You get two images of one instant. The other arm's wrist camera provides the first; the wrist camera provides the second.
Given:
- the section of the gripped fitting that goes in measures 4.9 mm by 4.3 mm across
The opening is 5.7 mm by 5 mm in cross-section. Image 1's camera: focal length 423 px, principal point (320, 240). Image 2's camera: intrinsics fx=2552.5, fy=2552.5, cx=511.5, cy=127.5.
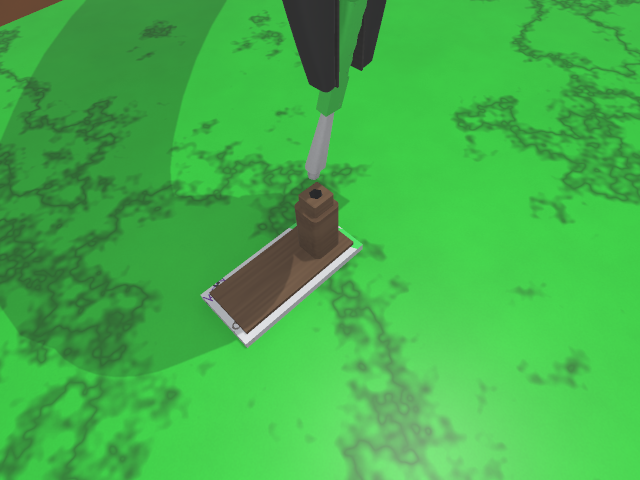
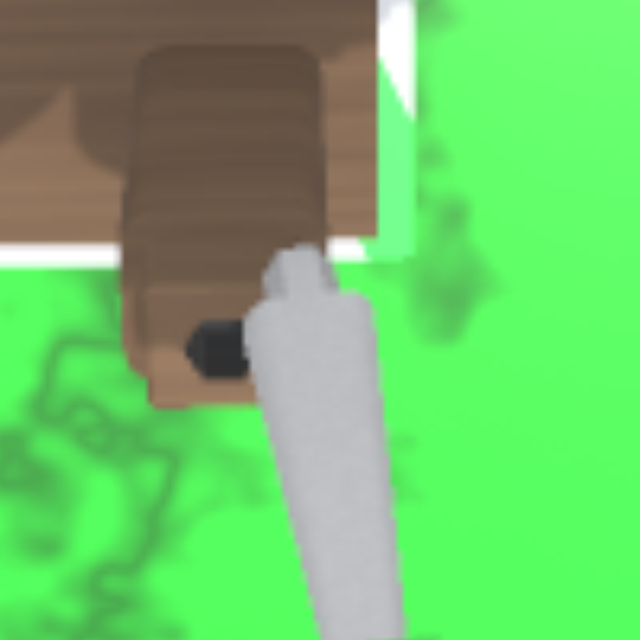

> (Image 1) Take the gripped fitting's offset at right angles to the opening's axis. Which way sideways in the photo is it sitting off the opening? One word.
left
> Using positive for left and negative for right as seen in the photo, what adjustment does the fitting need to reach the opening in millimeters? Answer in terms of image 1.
-1 mm
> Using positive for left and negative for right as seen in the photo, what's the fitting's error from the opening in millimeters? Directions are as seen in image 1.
+1 mm
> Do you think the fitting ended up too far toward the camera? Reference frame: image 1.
No
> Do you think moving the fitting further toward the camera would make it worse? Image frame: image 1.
No
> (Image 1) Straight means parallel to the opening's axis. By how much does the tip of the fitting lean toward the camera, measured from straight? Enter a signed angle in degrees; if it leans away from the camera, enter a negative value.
-4°
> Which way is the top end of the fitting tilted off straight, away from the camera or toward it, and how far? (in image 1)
Toward the camera, 4 degrees
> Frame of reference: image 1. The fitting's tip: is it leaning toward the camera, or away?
away
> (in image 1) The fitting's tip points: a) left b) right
a
